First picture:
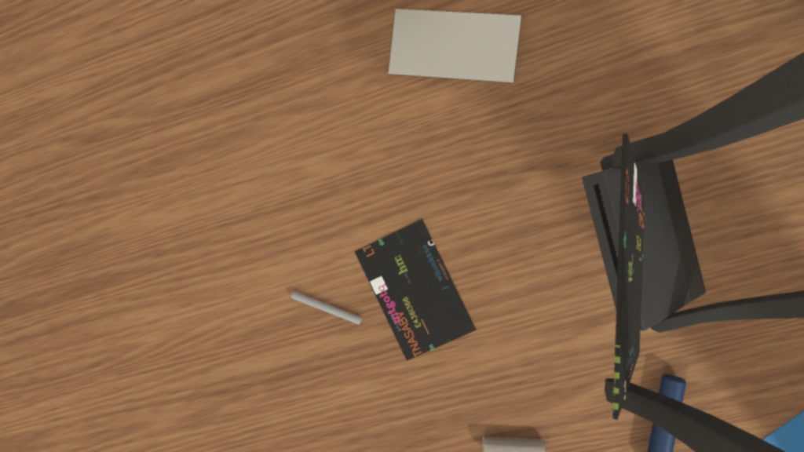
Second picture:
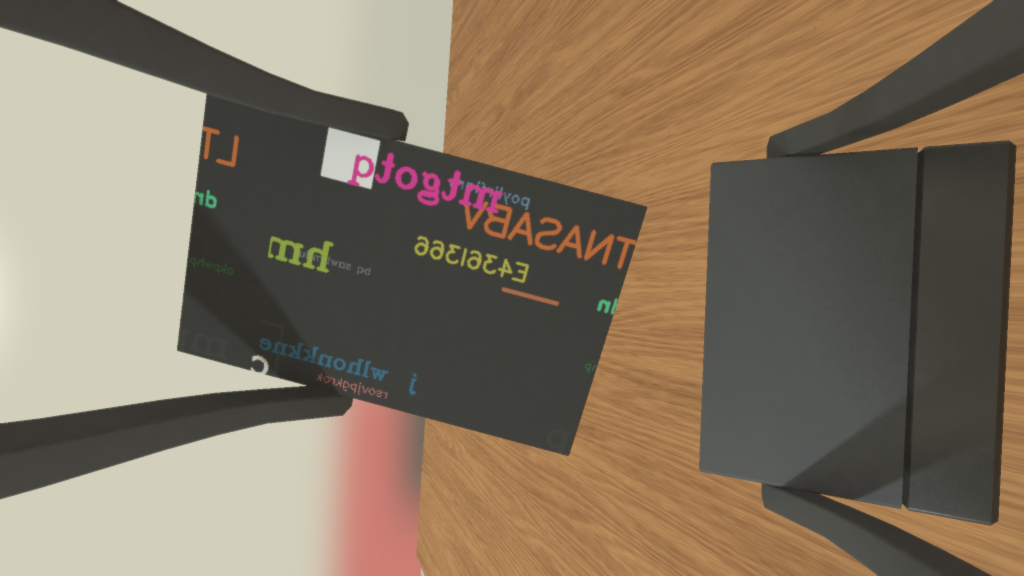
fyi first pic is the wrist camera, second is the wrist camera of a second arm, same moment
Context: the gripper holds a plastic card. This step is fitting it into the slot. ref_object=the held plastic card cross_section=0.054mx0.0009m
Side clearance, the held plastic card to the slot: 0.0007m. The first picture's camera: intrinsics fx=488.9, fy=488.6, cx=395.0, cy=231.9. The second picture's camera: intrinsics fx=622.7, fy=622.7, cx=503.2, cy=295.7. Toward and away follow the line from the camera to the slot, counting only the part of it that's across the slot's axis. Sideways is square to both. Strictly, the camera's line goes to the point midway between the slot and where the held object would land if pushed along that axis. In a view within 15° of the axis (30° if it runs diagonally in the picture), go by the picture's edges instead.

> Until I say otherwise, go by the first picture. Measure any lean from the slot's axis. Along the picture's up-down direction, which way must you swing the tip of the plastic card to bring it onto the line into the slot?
Upward

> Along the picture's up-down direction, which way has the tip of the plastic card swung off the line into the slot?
Downward

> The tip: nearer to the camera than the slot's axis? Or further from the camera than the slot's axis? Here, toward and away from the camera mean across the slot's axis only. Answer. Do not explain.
Nearer

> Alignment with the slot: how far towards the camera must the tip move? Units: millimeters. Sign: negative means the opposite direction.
-17.3

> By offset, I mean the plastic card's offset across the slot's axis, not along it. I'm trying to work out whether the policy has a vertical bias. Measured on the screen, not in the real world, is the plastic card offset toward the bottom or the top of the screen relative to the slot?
Bottom

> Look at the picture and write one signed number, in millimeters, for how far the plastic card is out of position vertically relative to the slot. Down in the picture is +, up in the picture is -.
+10.8 mm

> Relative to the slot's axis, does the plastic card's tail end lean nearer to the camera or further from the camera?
Nearer

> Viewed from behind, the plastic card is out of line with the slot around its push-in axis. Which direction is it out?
Clockwise

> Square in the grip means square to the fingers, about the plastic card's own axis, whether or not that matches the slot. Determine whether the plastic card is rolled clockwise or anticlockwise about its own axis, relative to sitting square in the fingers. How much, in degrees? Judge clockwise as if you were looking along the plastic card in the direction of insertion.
0.0°
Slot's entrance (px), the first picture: (612,252)
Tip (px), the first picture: (640,273)
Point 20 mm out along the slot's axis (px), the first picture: (580,267)
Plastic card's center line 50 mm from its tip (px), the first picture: (631,273)
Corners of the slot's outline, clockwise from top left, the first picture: (592,185), (597,184), (632,320), (627,319)
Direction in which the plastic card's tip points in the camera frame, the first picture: [0.48, 0.07, 0.87]
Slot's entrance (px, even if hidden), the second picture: (711,317)
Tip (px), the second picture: (606,338)
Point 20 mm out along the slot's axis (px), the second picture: (622,312)
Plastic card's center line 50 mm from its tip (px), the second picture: (364,273)
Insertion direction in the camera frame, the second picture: [0.84, 0.04, -0.54]
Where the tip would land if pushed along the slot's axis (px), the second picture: (682,344)
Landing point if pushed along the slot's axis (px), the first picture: (664,261)

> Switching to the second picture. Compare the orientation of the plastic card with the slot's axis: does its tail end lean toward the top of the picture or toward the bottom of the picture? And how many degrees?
Up, 11.1°

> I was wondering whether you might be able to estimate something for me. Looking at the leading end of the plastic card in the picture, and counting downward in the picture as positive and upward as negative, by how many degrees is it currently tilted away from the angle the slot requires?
+11.1°
